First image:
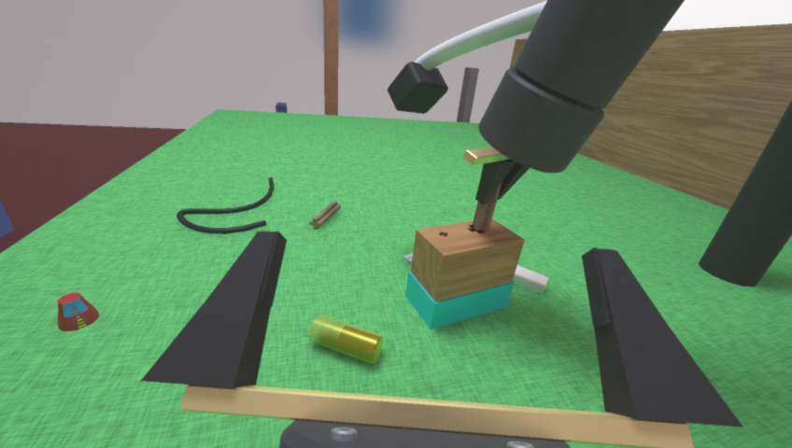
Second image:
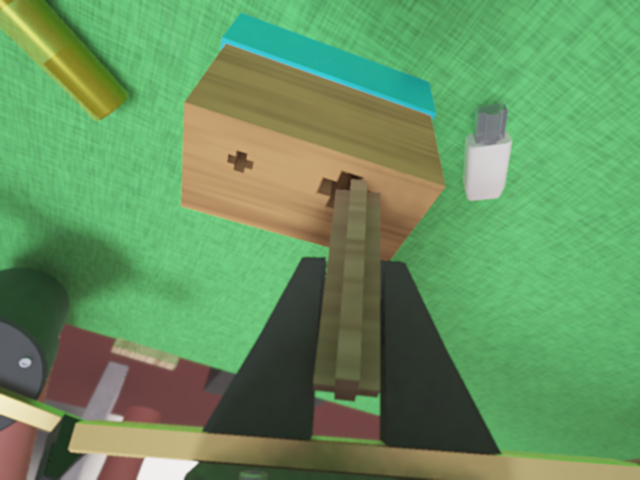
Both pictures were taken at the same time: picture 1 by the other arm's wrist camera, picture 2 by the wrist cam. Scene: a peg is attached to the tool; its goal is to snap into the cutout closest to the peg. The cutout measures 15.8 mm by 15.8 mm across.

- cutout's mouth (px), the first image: (476, 228)
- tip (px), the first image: (480, 227)
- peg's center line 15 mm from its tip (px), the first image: (484, 211)
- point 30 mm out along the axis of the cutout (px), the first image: (484, 195)
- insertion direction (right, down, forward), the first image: [-0.09, 0.89, 0.44]
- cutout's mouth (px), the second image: (343, 193)
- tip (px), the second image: (357, 196)
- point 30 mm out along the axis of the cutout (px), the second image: (337, 268)
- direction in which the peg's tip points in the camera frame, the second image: [0.11, -0.76, 0.64]
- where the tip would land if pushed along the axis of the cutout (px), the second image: (357, 195)
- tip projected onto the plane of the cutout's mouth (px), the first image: (480, 227)
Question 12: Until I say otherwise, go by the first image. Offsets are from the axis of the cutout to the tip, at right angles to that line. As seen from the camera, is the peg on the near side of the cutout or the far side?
far
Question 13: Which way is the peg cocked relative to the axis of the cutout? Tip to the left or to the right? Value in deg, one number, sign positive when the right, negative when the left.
-1
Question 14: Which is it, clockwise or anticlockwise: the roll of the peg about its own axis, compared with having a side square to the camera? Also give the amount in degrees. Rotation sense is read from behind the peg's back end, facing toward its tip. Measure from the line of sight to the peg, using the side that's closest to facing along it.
Can't tell exactly from this view: probably between 50 degrees clockwise and 22 degrees clockwise. A closer look or another angle would help.
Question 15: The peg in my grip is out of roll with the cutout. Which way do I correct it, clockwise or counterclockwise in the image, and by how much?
Clockwise, by 17°.
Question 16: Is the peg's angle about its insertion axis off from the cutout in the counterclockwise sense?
Yes.
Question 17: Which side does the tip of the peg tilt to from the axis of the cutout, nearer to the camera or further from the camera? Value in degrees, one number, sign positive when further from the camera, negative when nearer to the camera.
2
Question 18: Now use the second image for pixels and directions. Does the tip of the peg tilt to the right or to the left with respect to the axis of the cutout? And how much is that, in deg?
1 degree right
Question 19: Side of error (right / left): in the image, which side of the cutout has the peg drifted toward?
Right
